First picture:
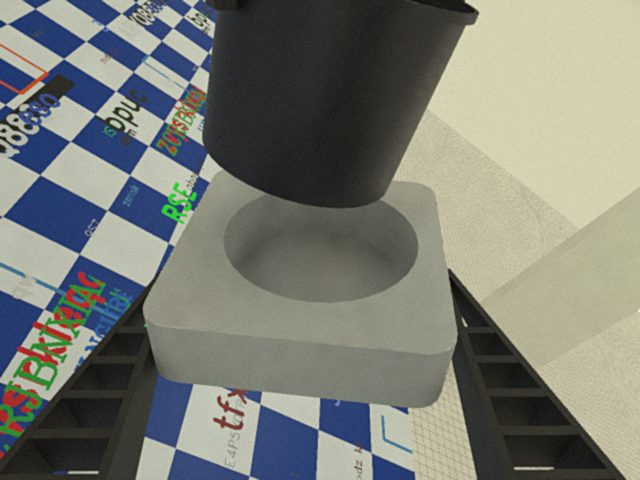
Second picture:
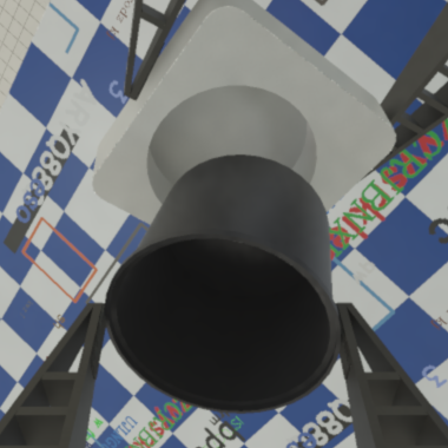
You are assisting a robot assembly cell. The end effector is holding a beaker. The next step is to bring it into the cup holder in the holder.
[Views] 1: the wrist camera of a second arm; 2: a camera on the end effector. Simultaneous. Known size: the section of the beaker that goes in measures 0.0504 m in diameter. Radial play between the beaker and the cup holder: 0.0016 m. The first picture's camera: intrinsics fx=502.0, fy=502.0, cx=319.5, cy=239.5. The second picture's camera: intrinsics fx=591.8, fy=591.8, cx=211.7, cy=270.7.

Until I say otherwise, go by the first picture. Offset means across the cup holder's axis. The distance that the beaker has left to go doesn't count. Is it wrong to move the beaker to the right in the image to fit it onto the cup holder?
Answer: No
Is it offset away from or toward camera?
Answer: Away
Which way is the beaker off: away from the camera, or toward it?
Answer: away
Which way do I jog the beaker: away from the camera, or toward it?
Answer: toward
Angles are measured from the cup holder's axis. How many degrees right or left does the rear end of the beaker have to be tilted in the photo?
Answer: 14.2° left.
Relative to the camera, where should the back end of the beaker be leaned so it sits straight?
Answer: Toward the camera
